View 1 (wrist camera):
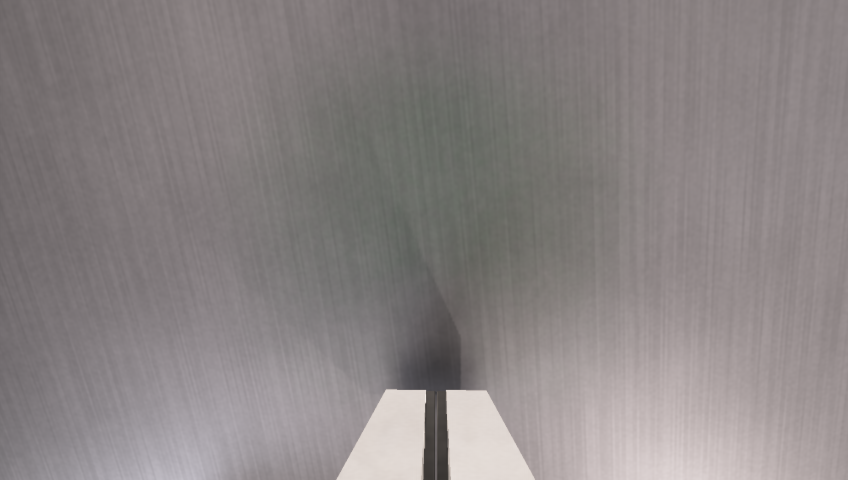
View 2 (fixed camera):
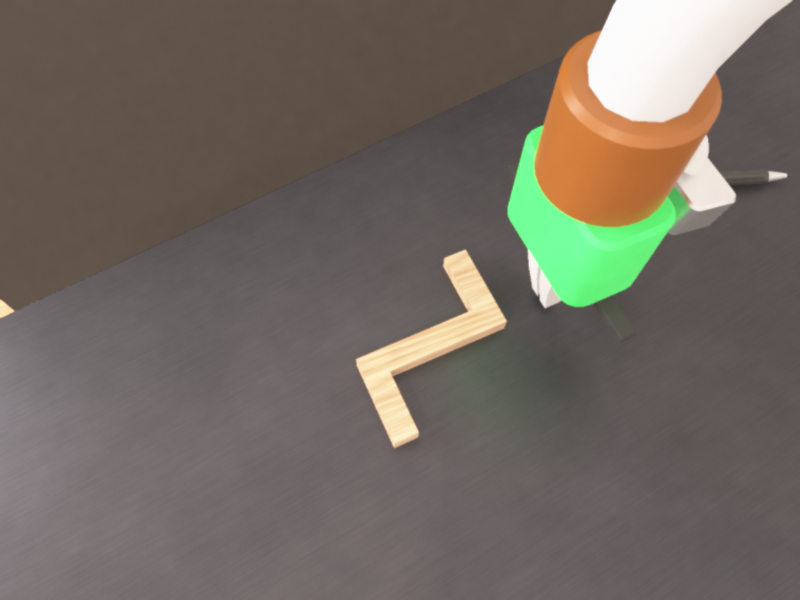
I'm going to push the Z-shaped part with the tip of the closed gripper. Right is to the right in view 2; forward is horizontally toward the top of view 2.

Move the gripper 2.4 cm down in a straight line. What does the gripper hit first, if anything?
The table
